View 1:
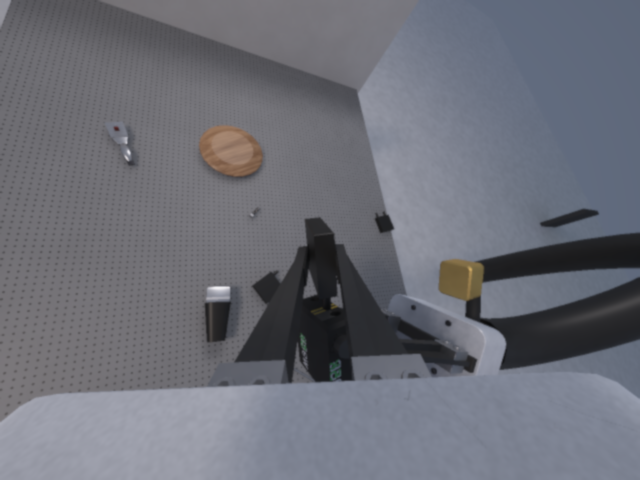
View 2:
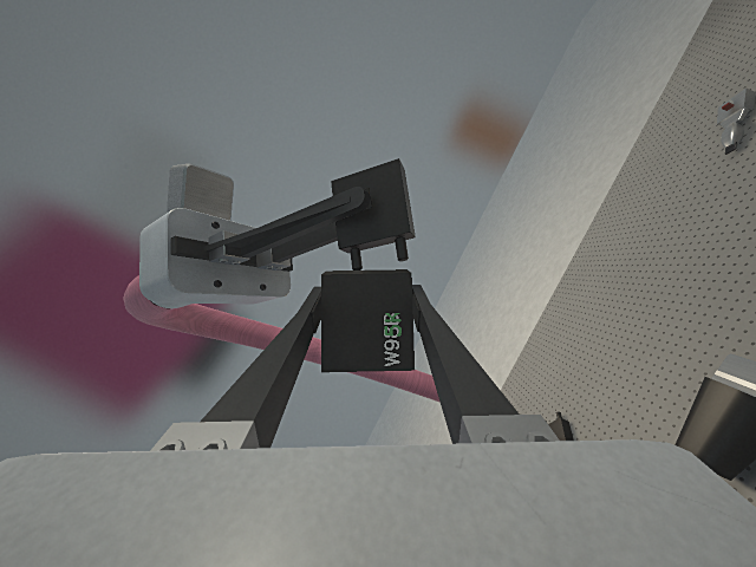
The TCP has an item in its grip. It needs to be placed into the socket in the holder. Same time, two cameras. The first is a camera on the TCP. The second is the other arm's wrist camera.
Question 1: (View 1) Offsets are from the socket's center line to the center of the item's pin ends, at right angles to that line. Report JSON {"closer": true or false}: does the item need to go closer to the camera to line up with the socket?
{"closer": true}
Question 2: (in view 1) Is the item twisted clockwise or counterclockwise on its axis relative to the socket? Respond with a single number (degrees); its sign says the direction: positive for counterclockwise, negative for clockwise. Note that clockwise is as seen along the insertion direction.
-20
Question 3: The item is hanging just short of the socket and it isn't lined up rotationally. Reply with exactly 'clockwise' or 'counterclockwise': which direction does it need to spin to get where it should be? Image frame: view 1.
counterclockwise
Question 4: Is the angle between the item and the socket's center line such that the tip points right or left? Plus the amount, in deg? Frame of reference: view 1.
0°
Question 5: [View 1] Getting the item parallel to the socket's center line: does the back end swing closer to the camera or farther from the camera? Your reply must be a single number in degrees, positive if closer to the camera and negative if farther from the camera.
-7
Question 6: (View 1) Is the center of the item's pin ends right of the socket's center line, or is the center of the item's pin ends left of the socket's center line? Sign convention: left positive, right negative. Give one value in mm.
0.6
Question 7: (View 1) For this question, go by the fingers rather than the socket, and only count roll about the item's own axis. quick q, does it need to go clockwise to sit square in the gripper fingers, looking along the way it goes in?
yes
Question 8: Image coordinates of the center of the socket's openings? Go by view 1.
[324, 305]
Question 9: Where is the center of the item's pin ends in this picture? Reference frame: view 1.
[323, 297]
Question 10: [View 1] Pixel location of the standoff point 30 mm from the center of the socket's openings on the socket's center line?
[321, 260]
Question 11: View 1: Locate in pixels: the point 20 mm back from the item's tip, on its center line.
[321, 270]
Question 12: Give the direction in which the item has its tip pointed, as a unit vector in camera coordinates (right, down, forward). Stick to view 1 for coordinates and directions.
[0.07, 0.94, 0.32]
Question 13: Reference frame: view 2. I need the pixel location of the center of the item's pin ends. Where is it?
[379, 265]
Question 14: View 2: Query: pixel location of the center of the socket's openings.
[370, 271]
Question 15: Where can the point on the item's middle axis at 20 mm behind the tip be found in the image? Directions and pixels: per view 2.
[374, 227]
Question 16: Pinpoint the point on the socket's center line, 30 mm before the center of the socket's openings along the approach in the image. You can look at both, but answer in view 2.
[369, 214]
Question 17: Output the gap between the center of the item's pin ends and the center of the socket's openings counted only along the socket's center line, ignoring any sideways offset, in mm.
2.9
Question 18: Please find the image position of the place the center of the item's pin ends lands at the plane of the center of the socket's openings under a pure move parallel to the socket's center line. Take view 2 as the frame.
[379, 271]
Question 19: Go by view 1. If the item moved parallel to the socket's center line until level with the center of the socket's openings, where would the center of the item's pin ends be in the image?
[323, 301]
